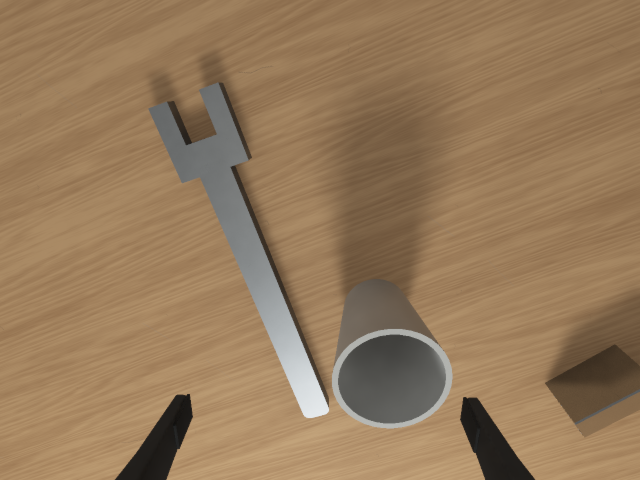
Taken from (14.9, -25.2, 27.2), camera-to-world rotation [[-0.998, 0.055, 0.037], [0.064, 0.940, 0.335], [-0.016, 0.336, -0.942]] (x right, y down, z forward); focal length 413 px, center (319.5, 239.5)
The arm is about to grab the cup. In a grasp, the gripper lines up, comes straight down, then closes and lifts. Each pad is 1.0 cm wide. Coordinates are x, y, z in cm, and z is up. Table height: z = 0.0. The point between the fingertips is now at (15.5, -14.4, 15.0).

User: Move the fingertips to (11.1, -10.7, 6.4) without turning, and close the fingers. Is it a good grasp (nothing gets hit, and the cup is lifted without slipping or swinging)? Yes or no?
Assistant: Yes

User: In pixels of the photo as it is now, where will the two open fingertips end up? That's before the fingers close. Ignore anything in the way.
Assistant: (322, 349) and (490, 351)

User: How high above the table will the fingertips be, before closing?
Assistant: 6.4 cm

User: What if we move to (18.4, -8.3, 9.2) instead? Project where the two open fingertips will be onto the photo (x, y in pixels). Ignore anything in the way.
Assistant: (192, 421) and (370, 423)

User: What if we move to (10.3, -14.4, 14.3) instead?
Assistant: (333, 386) and (595, 388)

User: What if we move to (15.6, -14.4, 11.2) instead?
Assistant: (215, 346) and (433, 347)
